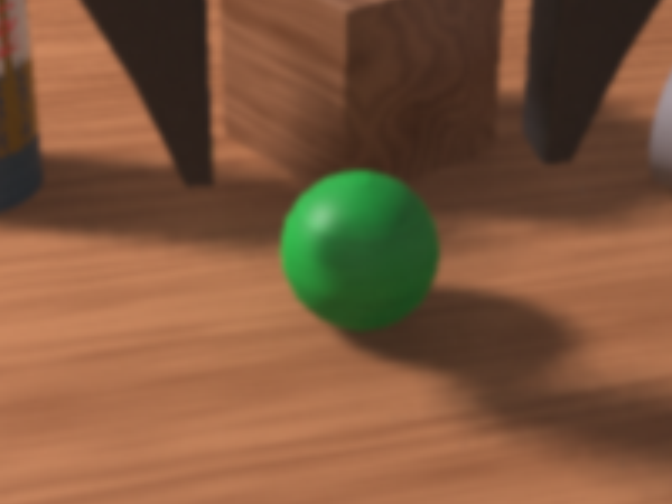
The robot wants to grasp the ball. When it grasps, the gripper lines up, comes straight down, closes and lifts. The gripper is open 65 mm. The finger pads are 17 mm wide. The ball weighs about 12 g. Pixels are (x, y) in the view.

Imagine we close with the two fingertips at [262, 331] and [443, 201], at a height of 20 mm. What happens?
It's held firmly, and lifts cleanly.
